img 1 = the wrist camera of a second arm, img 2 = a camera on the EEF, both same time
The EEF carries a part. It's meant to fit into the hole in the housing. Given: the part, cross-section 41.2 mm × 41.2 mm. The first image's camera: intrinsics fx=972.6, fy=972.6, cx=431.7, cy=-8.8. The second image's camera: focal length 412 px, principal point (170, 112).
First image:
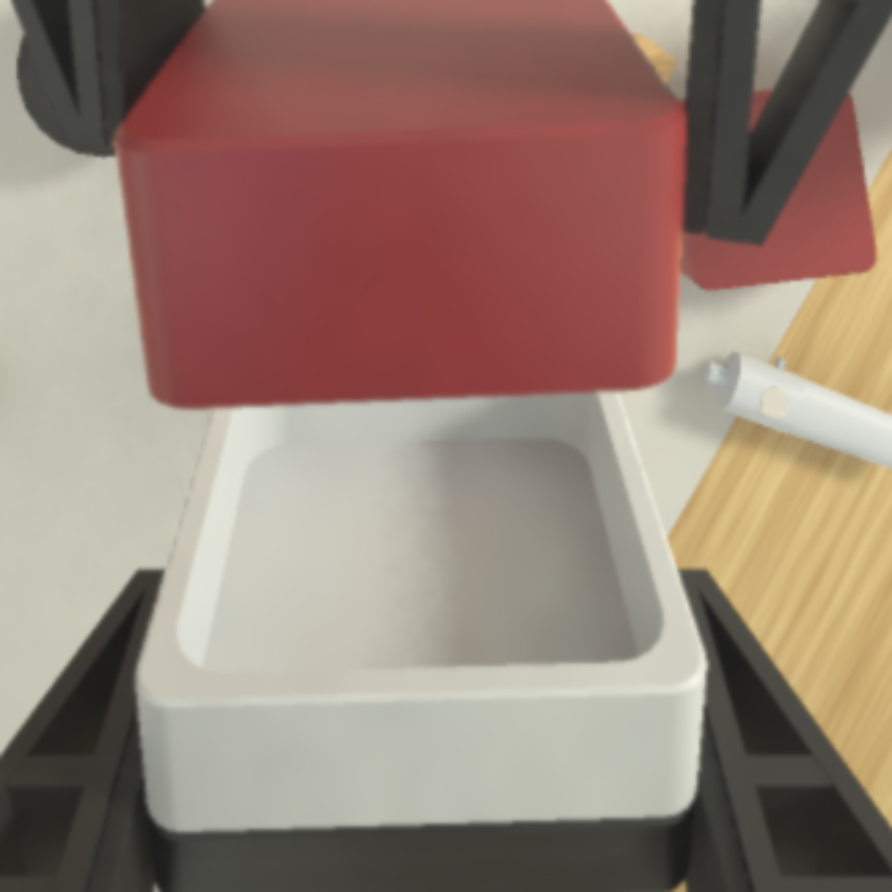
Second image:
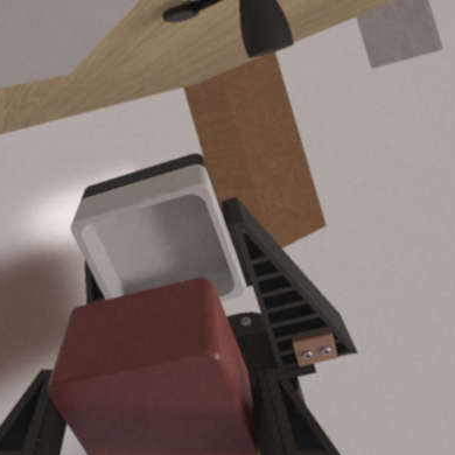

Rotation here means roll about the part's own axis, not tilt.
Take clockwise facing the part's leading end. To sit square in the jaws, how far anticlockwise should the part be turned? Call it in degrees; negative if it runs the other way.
19
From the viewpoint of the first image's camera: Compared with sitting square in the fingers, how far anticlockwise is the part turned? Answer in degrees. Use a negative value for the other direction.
19
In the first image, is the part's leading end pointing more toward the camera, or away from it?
away
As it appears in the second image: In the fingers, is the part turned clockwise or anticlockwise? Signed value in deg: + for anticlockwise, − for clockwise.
19
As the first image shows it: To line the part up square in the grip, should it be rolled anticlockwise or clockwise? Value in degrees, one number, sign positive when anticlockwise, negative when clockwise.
-19
